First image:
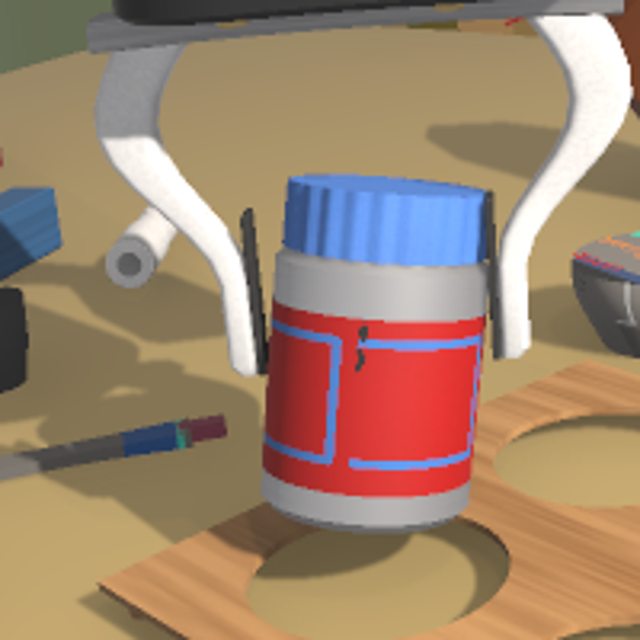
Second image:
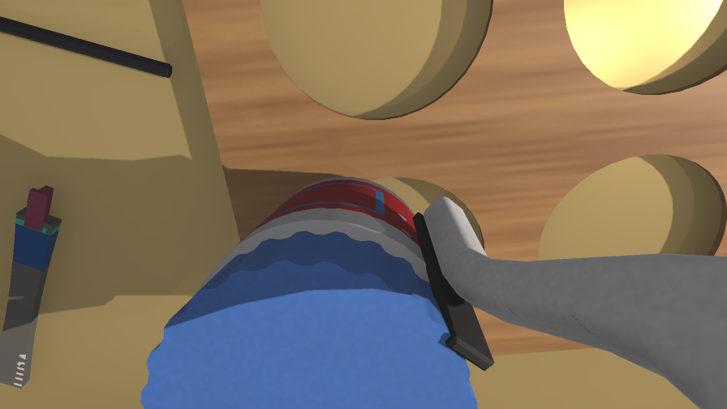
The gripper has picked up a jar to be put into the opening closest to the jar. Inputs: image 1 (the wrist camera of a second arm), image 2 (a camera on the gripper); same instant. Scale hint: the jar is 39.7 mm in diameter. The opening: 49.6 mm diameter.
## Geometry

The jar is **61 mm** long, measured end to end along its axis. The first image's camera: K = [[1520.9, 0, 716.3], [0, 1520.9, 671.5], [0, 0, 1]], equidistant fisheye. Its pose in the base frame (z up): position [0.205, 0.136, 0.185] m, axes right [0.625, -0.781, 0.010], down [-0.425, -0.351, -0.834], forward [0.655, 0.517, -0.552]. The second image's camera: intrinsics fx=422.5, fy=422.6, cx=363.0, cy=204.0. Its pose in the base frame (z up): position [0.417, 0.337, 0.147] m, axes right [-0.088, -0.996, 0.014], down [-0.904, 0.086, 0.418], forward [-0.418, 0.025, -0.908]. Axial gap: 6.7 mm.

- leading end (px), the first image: [364, 504]
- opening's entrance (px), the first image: [377, 570]
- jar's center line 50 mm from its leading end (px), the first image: [385, 242]
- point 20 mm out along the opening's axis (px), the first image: [366, 472]
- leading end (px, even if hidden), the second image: [346, 253]
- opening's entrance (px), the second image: [393, 261]
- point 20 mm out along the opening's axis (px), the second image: [400, 308]
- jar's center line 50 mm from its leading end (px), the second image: [320, 367]
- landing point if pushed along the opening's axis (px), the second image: [347, 240]
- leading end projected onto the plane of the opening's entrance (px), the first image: [367, 535]
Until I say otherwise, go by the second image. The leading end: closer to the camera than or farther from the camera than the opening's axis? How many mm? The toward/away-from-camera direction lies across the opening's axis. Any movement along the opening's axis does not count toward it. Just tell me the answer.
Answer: closer, 7 mm
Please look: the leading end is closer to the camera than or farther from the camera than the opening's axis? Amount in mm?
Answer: closer, 7 mm
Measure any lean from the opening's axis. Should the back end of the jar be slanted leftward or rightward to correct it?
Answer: It should be slanted rightward.
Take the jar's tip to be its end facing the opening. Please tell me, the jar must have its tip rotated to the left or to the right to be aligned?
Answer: To the left.
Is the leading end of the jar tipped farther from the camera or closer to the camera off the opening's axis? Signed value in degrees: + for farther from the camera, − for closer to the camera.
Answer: 13.6
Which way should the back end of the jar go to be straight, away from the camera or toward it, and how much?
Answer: Away from the camera, 13.6 degrees.
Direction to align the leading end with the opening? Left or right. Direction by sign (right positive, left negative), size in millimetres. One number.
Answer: 12
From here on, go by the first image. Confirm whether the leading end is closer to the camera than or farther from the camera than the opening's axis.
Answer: farther
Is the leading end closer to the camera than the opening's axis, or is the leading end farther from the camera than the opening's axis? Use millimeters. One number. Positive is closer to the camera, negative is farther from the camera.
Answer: -14
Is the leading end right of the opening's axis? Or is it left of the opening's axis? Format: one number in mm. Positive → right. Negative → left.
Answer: -1
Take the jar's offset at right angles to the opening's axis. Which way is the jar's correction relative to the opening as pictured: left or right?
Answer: Right
